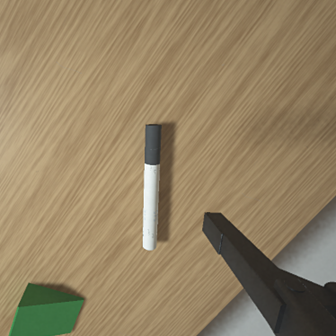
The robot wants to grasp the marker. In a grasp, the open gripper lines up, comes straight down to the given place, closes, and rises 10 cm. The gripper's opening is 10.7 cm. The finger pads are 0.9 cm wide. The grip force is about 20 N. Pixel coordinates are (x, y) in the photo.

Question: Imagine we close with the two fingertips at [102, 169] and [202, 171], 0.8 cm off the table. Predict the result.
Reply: It's held firmly, and lifts cleanly.
